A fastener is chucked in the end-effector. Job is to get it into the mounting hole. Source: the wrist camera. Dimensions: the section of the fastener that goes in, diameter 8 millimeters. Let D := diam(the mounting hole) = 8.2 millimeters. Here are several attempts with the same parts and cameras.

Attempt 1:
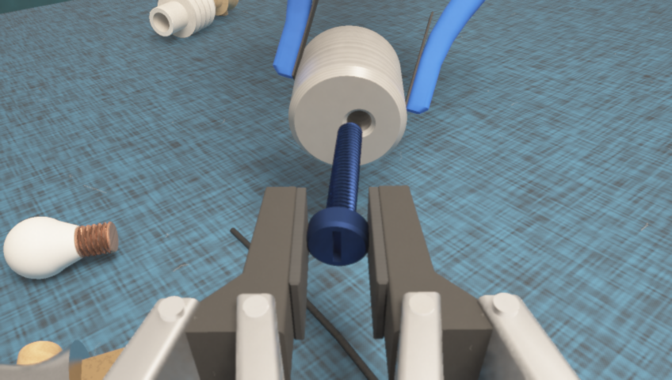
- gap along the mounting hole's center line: 10 mm

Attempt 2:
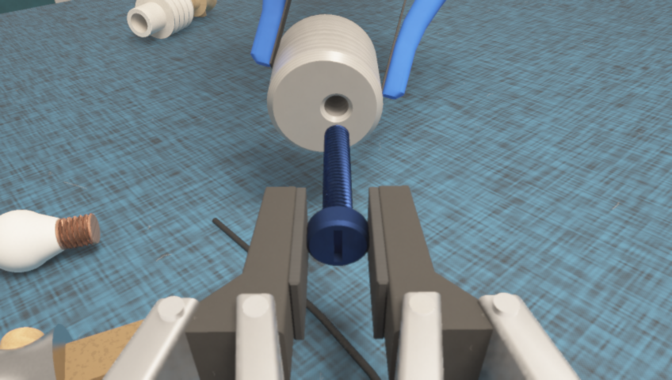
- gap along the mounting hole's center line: 17 mm

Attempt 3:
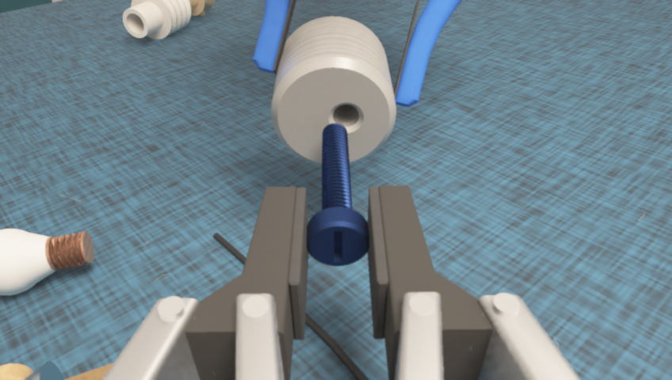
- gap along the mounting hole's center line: 4 mm

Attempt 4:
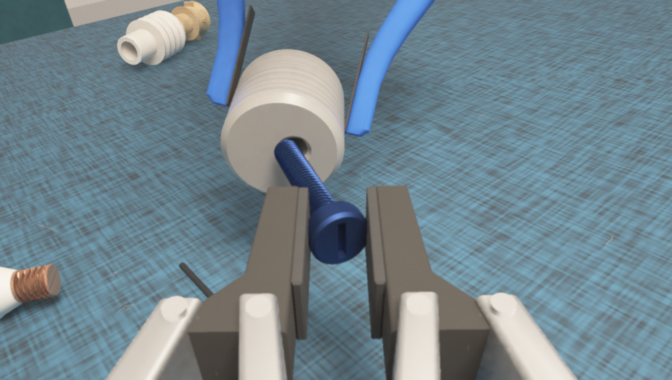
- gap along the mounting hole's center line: 1 mm

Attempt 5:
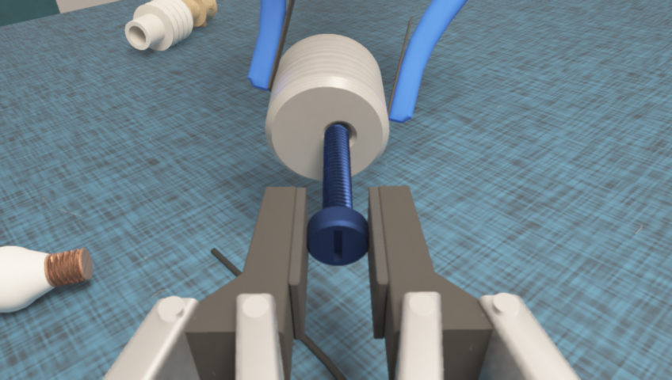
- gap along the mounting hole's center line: 1 mm

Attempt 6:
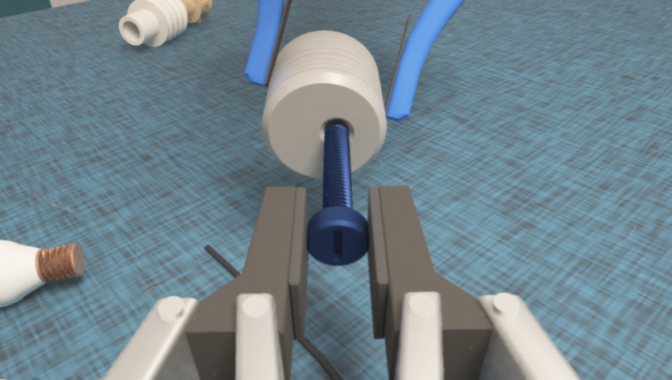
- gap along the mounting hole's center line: 1 mm
